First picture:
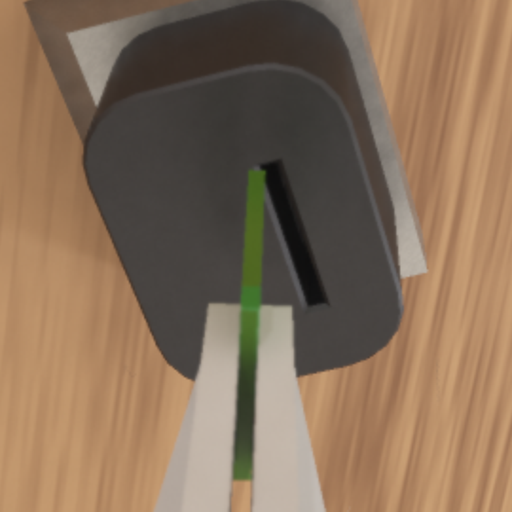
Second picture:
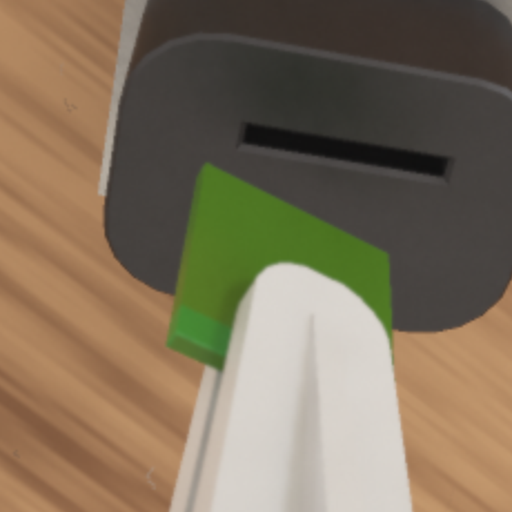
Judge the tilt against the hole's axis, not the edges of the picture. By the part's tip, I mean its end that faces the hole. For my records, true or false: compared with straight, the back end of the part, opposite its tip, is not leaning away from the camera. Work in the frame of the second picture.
True
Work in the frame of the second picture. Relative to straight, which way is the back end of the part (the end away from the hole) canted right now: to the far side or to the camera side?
Camera side
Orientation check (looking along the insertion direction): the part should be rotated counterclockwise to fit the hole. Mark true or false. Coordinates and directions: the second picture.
True
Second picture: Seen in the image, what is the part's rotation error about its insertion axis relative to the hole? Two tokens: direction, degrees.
clockwise 19
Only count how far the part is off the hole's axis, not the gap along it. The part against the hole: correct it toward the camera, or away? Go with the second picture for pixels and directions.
toward the camera
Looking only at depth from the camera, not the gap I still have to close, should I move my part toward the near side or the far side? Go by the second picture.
Toward the near side.
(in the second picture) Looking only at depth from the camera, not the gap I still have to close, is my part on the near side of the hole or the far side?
It's on the far side.
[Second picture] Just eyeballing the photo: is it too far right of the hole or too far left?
It's too far left.
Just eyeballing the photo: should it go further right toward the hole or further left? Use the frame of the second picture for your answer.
It should go further right.
